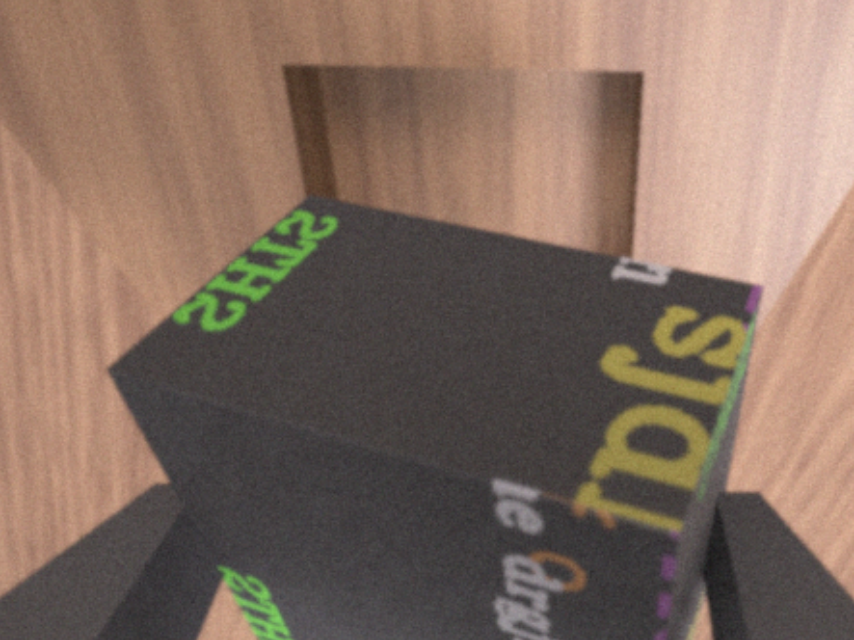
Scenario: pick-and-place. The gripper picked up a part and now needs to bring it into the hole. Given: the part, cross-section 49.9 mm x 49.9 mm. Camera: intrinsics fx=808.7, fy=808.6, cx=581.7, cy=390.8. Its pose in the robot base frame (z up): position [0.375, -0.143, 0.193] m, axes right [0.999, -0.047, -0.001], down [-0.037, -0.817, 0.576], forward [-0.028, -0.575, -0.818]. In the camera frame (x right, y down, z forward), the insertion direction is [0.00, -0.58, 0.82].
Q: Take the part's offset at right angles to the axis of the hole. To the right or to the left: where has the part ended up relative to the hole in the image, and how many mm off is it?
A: To the right, 12.1 mm

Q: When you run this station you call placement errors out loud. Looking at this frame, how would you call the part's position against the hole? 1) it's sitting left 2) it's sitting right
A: 2

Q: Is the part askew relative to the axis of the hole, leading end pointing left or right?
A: right

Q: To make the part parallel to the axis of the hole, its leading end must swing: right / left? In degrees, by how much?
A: left, 18°

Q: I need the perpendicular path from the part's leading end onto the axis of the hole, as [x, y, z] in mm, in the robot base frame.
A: [-11.0, 5.4, 0.0]

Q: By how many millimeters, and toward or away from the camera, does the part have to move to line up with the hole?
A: 2.5 mm toward the camera.

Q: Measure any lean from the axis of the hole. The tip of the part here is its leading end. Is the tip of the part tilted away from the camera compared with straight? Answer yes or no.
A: no

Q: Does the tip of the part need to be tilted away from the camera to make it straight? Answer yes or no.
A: yes

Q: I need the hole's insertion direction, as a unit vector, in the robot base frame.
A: [0.00, 0.00, -1.00]

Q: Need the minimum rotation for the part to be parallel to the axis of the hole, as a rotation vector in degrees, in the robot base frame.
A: [-8, 20, 0]

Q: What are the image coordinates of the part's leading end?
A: [532, 408]

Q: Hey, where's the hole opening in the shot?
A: [473, 236]

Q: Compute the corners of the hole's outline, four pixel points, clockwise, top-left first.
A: [281, 64], [644, 71], [626, 372], [337, 367]

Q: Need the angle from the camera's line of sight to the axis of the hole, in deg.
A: 25°

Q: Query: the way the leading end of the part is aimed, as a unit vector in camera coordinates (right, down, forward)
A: [0.34, -0.65, 0.68]

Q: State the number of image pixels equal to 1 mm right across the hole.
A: 6.3

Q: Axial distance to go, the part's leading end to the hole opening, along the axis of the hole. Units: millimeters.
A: 39.7 mm

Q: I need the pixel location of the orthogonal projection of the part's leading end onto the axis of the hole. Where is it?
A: [436, 375]

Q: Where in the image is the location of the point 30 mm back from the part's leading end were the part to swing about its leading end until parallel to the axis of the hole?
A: [516, 599]

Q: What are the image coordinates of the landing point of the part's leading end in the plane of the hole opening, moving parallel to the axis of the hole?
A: [545, 264]

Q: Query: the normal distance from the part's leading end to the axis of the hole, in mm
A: 12.3 mm
